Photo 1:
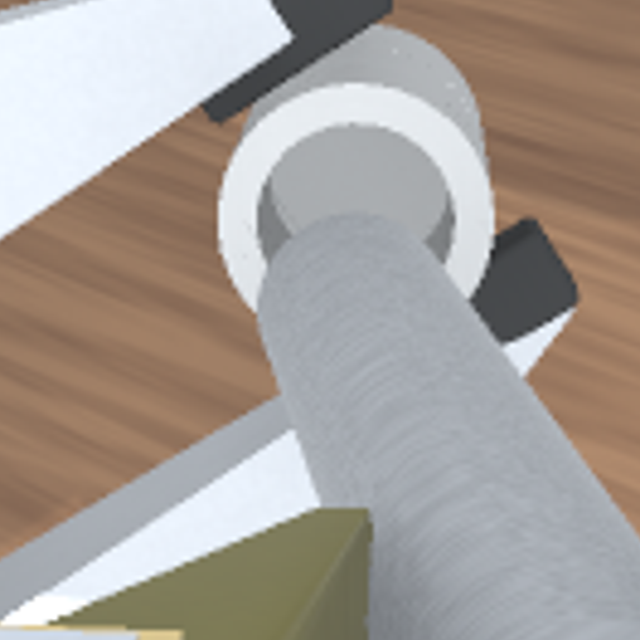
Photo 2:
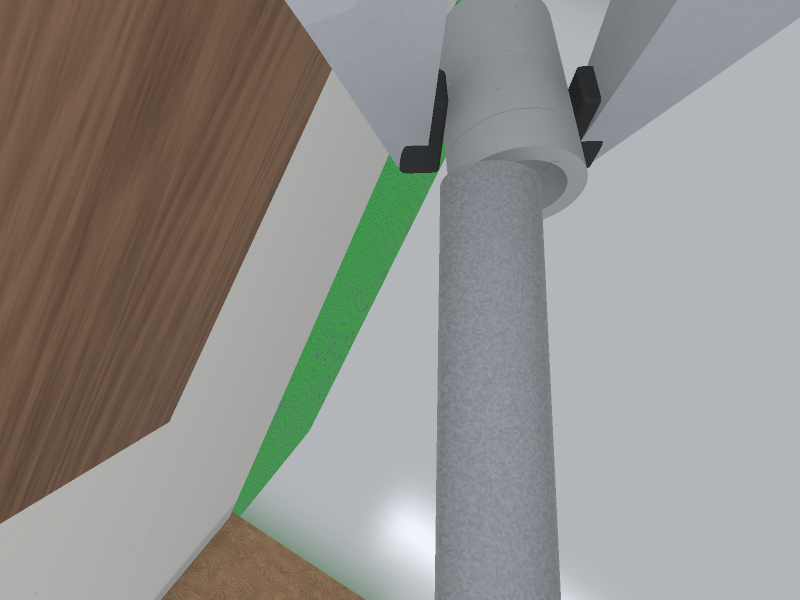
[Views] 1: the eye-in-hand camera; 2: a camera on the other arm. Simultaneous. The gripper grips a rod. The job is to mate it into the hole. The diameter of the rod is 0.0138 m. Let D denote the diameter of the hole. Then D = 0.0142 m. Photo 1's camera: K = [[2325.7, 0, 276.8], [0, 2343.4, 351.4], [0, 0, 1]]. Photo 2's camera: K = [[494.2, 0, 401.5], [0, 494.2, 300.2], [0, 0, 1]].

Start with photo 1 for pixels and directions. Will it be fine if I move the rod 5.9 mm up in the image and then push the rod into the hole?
Not yet. Tilt the rod's back end 9 degrees left, pivoting on its tip. Then make that move, and guide it straight in.
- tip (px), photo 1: (353, 307)
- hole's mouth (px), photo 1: (355, 222)
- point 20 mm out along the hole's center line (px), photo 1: (347, 290)
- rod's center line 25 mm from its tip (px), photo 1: (405, 407)
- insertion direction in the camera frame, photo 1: [0.06, -0.27, 0.96]
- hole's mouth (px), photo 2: (517, 191)
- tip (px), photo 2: (489, 187)
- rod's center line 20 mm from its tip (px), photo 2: (491, 327)
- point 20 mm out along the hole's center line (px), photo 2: (538, 318)
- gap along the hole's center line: 1.5 mm
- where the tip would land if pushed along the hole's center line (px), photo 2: (488, 178)
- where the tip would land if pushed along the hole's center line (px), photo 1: (353, 302)
